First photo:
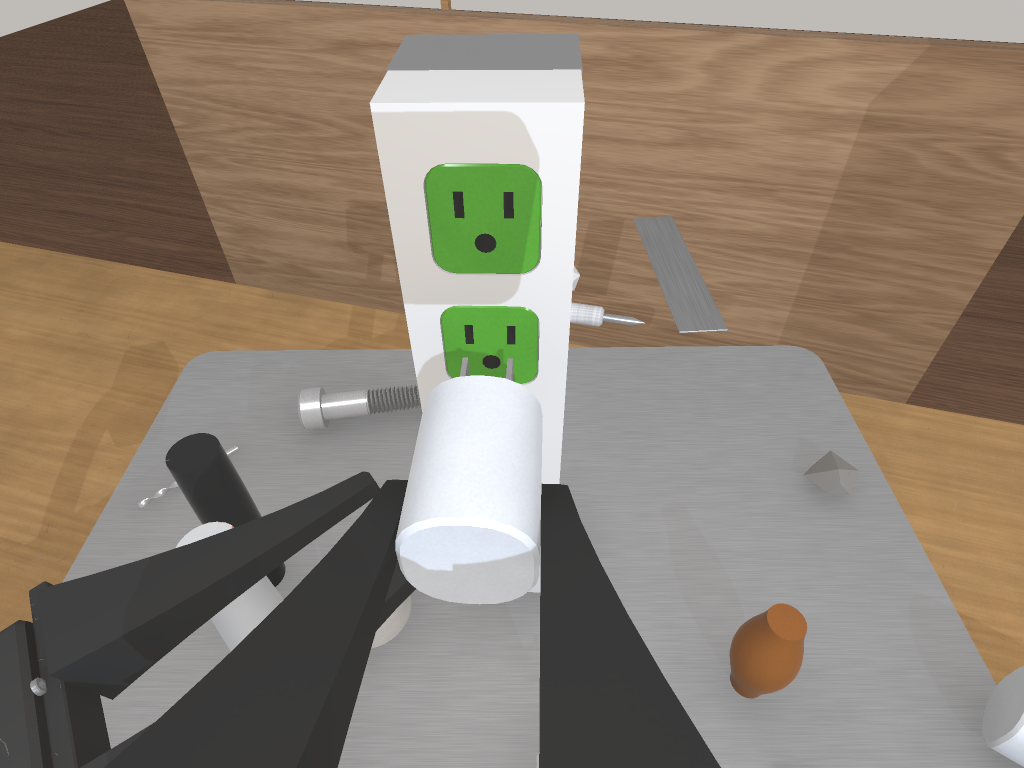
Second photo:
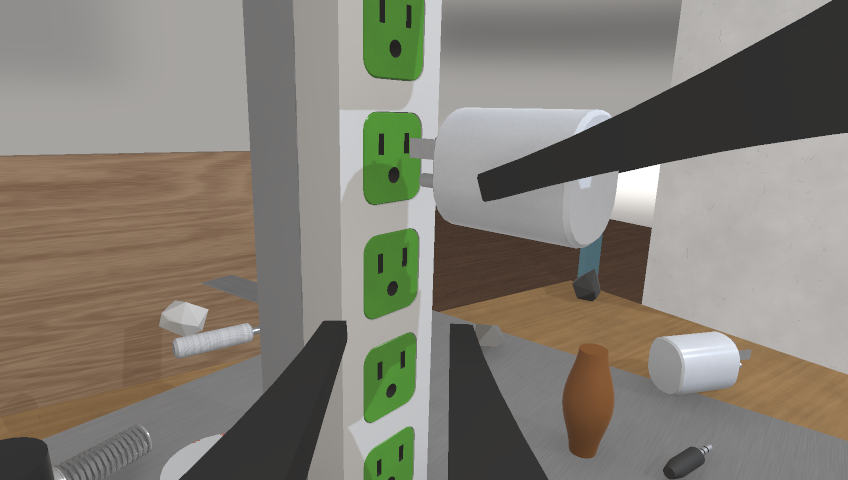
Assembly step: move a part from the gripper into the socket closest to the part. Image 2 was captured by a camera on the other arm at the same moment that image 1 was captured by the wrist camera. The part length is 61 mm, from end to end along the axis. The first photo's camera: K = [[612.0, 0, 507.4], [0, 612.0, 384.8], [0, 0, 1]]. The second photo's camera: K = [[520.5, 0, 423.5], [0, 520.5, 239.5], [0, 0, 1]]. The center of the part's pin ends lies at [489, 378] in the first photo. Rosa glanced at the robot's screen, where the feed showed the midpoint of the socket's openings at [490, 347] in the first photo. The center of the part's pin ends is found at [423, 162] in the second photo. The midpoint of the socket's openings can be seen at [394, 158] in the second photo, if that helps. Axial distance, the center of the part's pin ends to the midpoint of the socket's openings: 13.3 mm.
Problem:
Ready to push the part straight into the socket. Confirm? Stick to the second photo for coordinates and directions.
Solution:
Yes. It's lined up and straight, so push it straight in.
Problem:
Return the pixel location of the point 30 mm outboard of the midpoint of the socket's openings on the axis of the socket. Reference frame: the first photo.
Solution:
[483, 419]
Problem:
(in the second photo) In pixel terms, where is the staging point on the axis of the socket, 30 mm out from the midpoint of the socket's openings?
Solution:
[462, 165]
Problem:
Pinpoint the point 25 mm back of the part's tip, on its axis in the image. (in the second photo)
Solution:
[483, 168]
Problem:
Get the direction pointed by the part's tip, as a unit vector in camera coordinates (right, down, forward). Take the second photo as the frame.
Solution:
[-0.75, -0.18, 0.64]
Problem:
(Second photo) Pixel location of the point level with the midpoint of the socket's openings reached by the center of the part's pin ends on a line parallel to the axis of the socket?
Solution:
[394, 159]
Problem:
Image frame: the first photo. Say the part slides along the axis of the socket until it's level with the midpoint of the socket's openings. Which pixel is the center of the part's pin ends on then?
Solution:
[492, 348]
